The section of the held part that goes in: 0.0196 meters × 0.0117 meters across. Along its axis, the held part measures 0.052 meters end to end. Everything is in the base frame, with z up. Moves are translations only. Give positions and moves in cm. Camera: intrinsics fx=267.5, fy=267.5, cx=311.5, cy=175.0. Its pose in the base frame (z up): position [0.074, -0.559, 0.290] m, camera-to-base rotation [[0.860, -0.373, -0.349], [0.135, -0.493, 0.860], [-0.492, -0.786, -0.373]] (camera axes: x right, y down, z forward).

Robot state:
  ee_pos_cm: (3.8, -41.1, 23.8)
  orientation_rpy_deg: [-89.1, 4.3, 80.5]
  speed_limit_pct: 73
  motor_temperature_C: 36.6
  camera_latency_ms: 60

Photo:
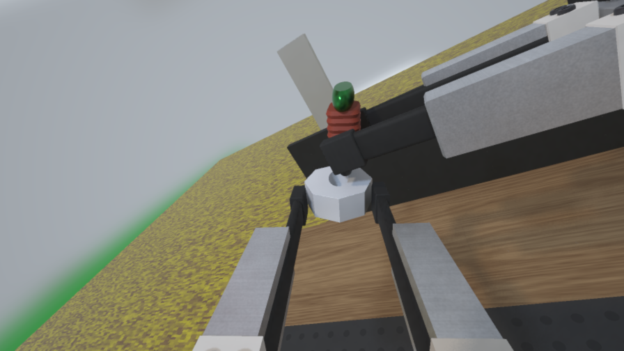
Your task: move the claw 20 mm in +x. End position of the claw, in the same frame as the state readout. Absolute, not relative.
(5.8, -41.1, 23.8)
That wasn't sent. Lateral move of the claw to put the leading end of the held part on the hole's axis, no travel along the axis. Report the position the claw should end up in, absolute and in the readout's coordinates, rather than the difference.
(3.4, -41.5, 24.0)
